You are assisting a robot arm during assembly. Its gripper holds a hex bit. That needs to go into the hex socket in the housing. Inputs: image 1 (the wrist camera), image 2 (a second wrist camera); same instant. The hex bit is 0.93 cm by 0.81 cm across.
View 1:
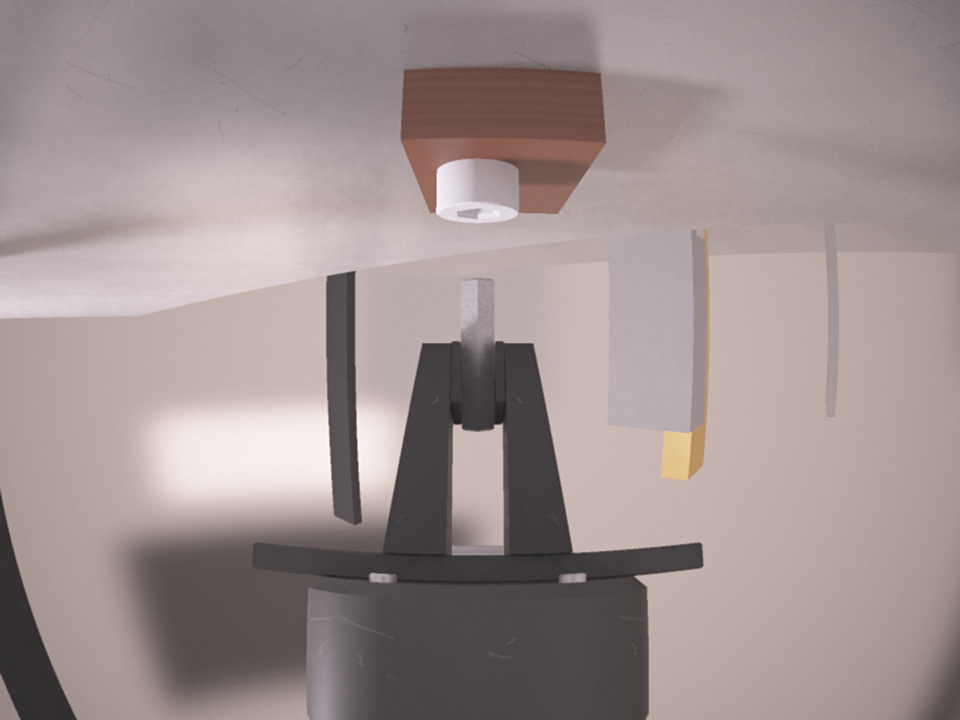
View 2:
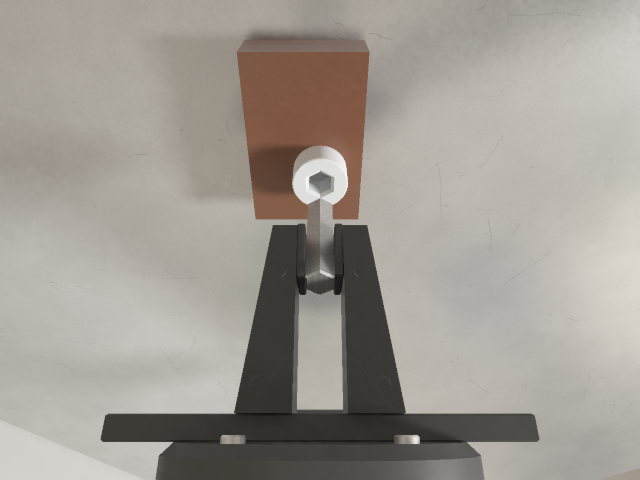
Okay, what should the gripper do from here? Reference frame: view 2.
It's lined up and straight, so guide it straight in.
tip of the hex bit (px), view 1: [477, 279]
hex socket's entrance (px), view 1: [477, 214]
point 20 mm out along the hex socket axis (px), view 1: [477, 292]
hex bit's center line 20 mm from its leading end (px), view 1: [477, 360]
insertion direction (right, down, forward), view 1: [0.00, -1.00, -0.06]
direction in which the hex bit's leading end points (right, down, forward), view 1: [0.00, -1.00, -0.06]
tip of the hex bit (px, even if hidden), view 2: [320, 208]
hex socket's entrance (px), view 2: [319, 184]
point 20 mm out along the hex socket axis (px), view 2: [319, 214]
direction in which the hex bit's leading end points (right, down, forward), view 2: [0.00, -0.60, 0.80]
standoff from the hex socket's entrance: 16.7 mm
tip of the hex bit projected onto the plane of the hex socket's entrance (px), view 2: [320, 184]
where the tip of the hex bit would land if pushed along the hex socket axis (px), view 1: [477, 214]
